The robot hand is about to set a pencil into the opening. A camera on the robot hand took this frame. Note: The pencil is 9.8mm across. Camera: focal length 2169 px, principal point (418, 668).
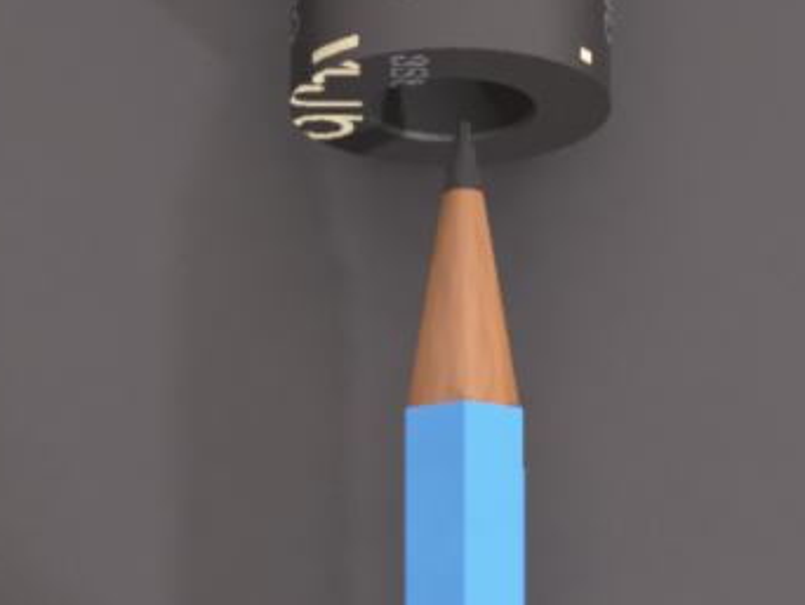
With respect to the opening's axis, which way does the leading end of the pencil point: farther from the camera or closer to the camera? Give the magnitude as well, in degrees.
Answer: farther, 0.1 deg
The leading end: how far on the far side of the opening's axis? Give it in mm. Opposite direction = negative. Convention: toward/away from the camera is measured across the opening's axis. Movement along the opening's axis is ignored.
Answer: -0.6
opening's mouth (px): (450, 110)
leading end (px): (462, 122)
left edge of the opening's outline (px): (369, 111)
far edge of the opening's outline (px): (450, 139)
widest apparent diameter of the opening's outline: 163 px
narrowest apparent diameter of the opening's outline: 60 px
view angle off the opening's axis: 69.3 deg
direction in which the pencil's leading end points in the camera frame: [0.00, -0.99, 0.11]
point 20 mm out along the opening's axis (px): (451, 371)
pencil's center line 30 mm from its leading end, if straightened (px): (463, 518)
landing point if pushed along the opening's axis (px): (462, 107)
